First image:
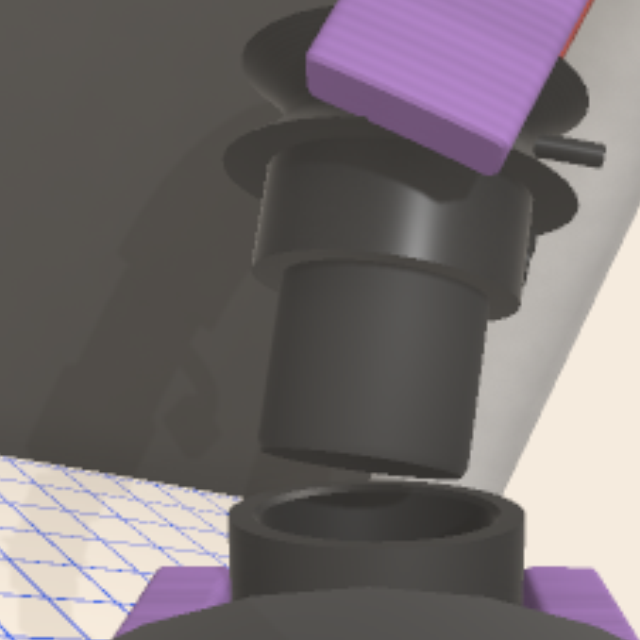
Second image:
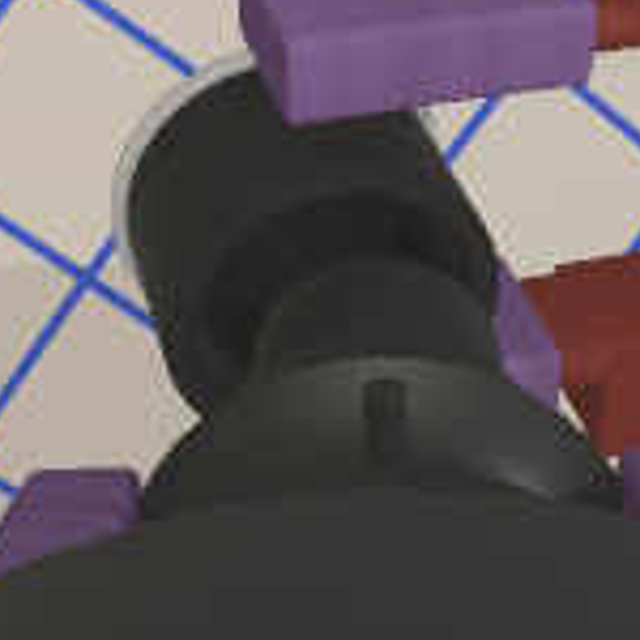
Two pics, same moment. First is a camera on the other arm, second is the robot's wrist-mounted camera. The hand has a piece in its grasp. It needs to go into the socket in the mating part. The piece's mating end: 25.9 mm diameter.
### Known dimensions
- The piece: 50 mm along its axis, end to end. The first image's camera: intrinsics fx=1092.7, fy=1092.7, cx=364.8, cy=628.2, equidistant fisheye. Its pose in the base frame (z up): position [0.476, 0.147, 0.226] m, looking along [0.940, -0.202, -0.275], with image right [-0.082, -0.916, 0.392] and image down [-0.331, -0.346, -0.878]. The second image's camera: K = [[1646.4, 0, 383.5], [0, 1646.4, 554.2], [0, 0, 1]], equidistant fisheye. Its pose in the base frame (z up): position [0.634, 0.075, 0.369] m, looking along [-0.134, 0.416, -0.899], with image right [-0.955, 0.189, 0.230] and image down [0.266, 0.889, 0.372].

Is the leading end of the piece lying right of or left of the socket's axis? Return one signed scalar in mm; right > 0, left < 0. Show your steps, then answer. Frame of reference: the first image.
Tip at [361, 464], socket at [376, 509]
Gap along the axis ≈ 6.3 mm
Pushed straight in, it lands at [361, 514]
Its miss has a component of 15.6 px left
Scale that way ≈ 8.09 px/mm
Offset = 15.6 / 8.09 = 1.9 mm
So: -1.9

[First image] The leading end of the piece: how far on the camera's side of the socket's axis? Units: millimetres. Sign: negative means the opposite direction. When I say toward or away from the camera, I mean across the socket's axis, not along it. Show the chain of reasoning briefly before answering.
The first image: tip at [361, 464], socket at [376, 509]
The second image: tip at [376, 361], socket at [334, 315]
Let g be the gap along the axis, d the offset away from the first image's camera, and s the offset to the right in the first image
s ≈ -1.9 mm
In the first image it looks 5.5 mm out along the axis: 0.97 g + 0.23 d = 5.5
In the second image it looks 2.0 mm across the axis (right is positive): -0.95 d + 0.3 s = 2.0
Solving: g = 6.3 mm, d = -2.7 mm
So: 2.7

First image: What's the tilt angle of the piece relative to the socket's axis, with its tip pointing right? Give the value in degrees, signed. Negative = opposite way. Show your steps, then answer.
Tip at [361, 464]
30 mm back along its center line: [394, 228]
If it were straight, that would be at [360, 215]
The difference has a component of 34.2 px right
At about 8.32 px/mm, that's 34.2 / 8.32 = 4.1 mm
Its tail end leans asin(4.1 / 30) = 8° that way, so its tip points left
So: -8

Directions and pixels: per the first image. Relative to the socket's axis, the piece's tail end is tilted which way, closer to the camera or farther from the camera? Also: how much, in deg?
15° farther
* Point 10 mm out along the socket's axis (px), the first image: [376, 430]
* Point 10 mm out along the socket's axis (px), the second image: [360, 373]
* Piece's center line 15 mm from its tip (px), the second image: [379, 442]
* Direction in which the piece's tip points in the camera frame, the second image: [-0.02, -0.62, 0.78]
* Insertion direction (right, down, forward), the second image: [-0.29, -0.69, 0.66]
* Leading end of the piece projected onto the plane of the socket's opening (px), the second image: [359, 325]

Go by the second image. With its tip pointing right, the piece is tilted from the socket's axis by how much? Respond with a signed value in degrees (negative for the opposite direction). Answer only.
12

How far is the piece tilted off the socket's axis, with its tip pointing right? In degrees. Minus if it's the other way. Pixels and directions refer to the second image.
12
